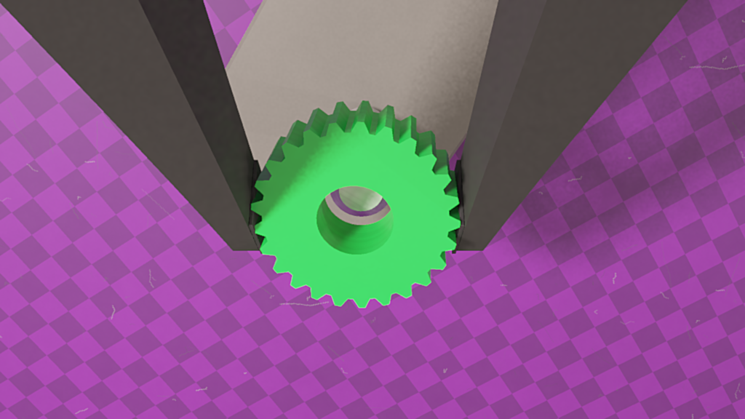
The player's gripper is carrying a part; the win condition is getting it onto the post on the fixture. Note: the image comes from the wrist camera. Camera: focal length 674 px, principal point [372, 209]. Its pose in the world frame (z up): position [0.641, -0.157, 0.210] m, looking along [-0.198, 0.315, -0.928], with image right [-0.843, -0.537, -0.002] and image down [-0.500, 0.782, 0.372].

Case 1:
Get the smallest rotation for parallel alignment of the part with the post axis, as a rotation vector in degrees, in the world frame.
[6, 0, 0]
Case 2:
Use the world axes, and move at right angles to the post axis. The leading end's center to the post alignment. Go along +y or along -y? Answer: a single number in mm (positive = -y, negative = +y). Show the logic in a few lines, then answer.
Move right ≈ 0.2 mm, along [-0.87, -0.49, 0.00]
Move to the far side ≈ 0.2 mm, along [-0.49, 0.87, 0.00]
y: 0.2 × -0.49 + 0.2 × 0.87 = 0.1 mm
So: -0.1
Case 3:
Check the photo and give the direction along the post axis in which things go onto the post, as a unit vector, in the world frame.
[0.00, 0.00, -1.00]
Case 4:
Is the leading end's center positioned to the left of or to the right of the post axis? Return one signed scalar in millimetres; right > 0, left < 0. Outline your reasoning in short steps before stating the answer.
Leading end at [359, 193], post at [361, 190]
Gap along the axis ≈ 2.1 mm
Pushed straight on, it lands at [360, 189]
Its miss has a component of 1.1 px left
Scale that way ≈ 5.15 px/mm
Offset = 1.1 / 5.15 = 0.2 mm
So: -0.2
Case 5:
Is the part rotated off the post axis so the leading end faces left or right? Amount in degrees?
right, 3°
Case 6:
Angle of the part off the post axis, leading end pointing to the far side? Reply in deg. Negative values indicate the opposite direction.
-5
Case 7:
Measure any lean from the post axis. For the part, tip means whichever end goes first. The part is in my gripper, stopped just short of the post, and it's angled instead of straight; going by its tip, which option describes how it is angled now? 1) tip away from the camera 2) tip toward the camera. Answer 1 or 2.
2
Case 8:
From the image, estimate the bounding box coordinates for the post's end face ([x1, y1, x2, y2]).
[339, 169, 383, 211]
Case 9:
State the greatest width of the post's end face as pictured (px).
45 px
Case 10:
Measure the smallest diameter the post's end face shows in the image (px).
42 px
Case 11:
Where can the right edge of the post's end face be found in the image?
[383, 191]
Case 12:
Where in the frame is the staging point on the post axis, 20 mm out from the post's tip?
[359, 231]
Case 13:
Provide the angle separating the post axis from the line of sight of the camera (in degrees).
20°
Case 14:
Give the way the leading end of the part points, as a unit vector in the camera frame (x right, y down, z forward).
[0.06, -0.45, 0.89]
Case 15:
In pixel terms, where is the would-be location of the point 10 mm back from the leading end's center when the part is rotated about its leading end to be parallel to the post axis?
[358, 213]
